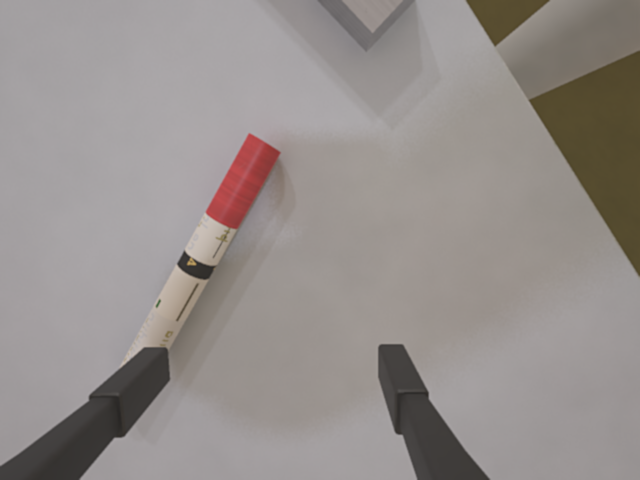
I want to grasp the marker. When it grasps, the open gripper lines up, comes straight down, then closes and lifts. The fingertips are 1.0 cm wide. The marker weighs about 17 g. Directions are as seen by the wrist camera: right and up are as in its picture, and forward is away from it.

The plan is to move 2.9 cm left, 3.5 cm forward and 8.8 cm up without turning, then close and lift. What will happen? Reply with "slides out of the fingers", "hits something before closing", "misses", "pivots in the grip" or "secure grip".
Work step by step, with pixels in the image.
Open fingertips: (138, 136) and (298, 133)
Their height above the table: 0.9 cm
Way in: clear.
The fingers overlap it by 0.8 cm from their tips.
They meet a corner or a slope.
That's too steep for friction to hold.
Answer: slides out of the fingers

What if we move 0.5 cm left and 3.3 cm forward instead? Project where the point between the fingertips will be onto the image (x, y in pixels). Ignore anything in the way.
(273, 336)
